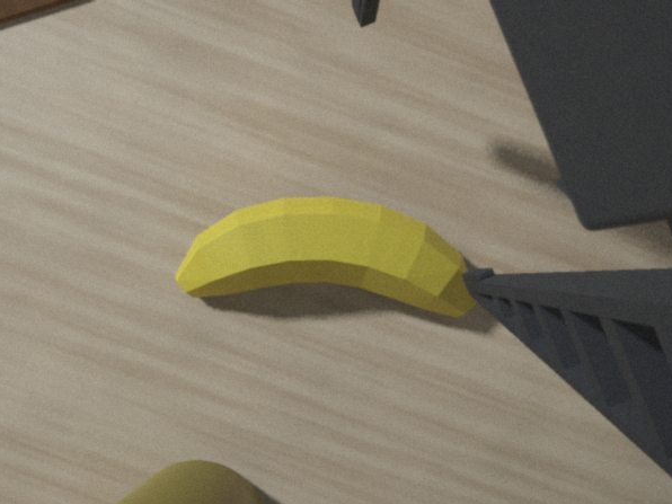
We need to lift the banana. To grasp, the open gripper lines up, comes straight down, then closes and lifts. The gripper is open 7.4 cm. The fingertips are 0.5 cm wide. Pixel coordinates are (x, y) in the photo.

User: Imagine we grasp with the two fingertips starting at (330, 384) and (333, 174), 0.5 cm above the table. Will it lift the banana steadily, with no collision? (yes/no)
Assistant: yes
